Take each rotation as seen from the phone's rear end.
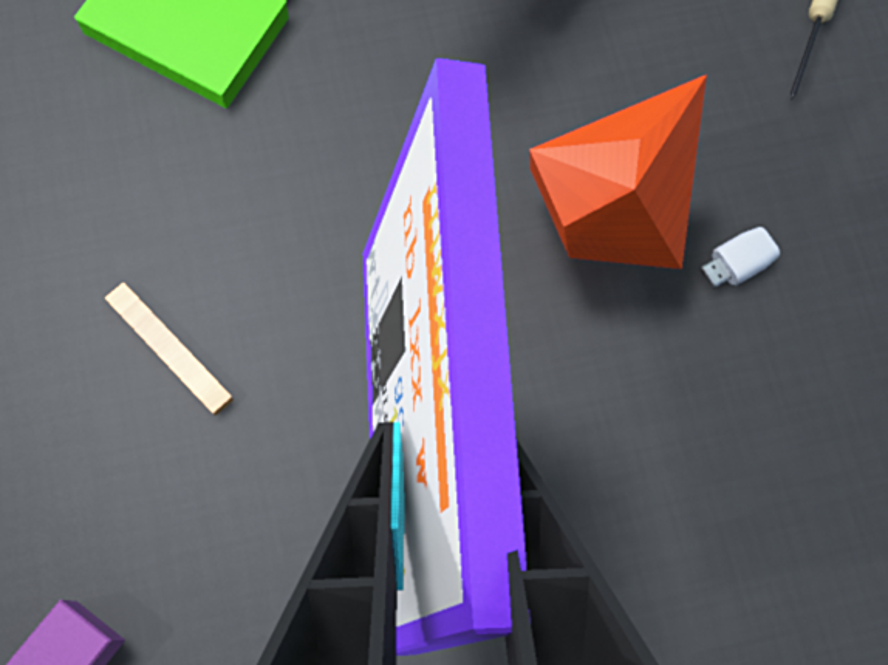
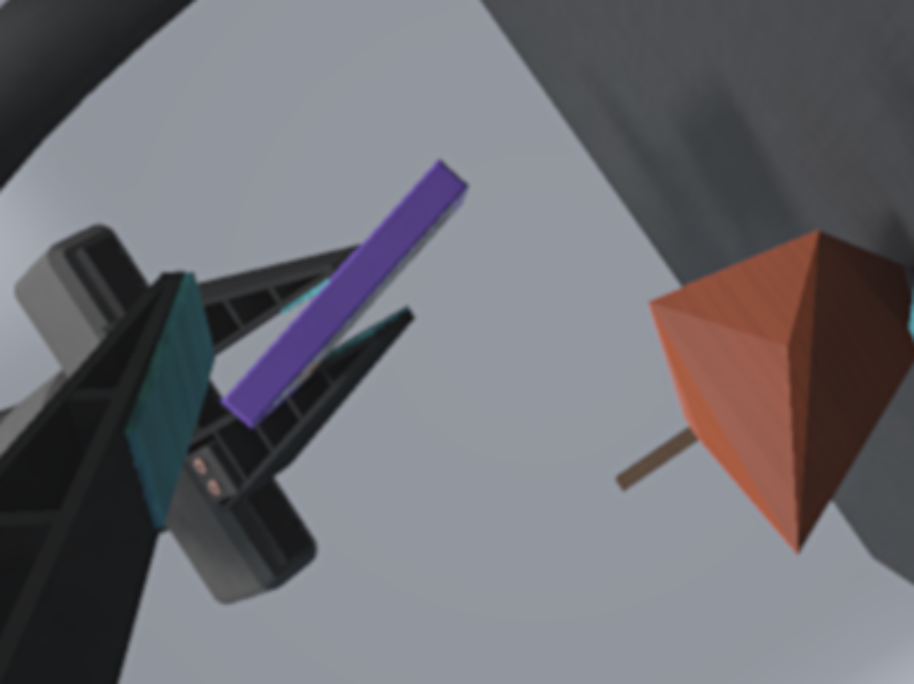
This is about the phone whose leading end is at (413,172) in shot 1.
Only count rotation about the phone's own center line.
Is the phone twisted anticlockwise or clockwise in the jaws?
clockwise
